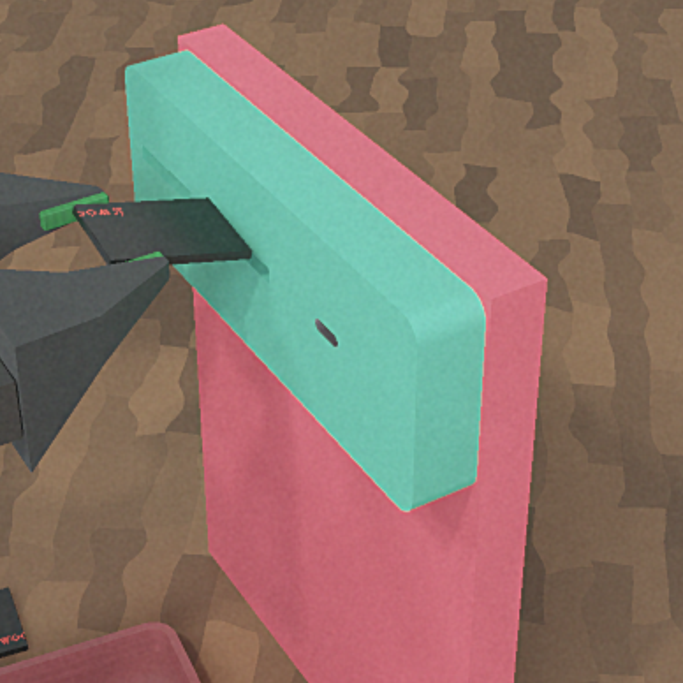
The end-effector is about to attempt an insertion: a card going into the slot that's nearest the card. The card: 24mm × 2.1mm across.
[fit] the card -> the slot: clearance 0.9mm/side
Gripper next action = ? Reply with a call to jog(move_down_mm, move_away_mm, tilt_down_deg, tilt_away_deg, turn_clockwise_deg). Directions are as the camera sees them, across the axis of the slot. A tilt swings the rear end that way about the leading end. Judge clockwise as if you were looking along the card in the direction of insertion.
jog(4.9, 4.2, 13, 3, 0)
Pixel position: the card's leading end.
(229, 227)
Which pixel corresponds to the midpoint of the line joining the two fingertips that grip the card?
(134, 230)
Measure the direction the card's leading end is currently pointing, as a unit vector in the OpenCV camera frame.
[0.91, -0.06, 0.41]
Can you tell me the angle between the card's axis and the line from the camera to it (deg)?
65
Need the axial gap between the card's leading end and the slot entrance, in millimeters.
2.5
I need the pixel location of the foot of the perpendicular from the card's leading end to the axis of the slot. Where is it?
(229, 251)
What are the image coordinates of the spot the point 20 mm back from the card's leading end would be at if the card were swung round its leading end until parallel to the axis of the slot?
(146, 254)
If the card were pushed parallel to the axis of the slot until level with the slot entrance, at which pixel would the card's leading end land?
(240, 224)
